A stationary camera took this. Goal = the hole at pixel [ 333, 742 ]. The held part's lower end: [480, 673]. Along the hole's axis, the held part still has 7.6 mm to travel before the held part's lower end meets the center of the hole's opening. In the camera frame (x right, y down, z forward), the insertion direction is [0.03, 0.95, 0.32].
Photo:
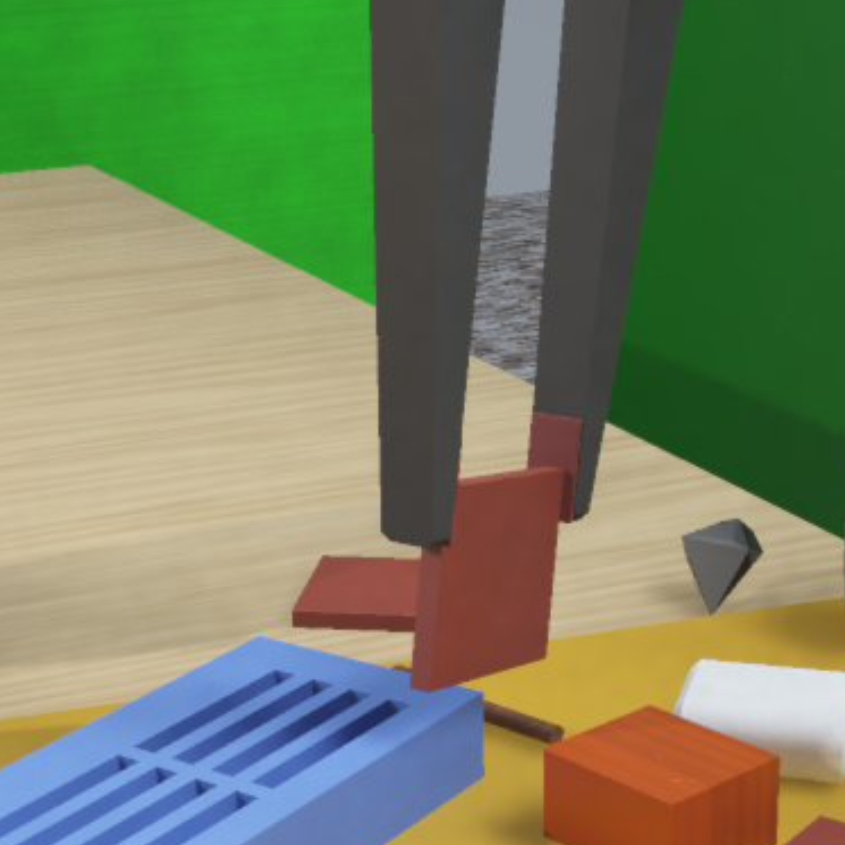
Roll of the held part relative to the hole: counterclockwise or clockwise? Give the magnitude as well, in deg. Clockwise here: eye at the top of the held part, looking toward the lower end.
counterclockwise, 0.6°

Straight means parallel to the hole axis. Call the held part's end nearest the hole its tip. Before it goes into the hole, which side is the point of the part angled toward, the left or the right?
It's angled toward the left.

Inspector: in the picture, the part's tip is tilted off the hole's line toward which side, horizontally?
Left

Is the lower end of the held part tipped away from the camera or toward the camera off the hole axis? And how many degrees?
toward, 9.4°

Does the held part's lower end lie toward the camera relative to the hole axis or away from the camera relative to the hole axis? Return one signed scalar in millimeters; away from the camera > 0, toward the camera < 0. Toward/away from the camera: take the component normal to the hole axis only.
15.6

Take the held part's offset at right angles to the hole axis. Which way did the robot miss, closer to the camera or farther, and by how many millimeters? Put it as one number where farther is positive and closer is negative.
+15.6 mm
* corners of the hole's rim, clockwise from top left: [250, 782], [389, 699], [411, 705], [273, 789]
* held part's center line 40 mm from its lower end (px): [497, 479]
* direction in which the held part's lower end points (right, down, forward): [-0.08, 0.98, 0.16]
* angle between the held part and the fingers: 0.0°
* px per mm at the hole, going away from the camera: 2.1
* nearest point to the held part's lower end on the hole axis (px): [332, 706]
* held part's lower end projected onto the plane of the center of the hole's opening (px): [480, 707]
